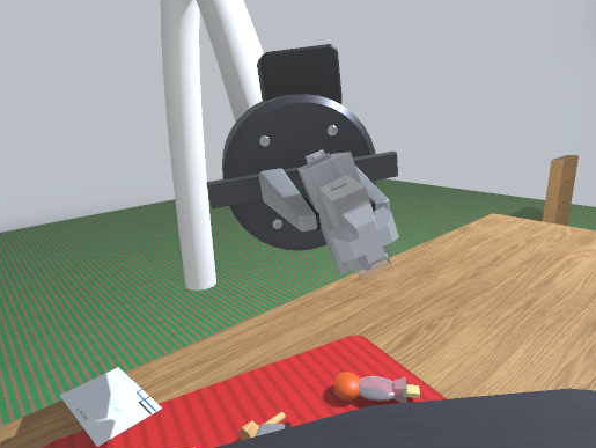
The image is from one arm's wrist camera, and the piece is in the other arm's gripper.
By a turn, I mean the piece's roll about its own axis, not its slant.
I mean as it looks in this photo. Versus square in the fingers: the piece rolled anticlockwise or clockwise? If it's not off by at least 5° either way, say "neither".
anticlockwise
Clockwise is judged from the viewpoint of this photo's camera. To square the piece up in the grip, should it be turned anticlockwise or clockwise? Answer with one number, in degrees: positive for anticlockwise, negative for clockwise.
-14
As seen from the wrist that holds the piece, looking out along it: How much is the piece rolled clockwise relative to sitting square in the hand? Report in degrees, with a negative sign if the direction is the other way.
14
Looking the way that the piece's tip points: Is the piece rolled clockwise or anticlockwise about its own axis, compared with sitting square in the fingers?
clockwise
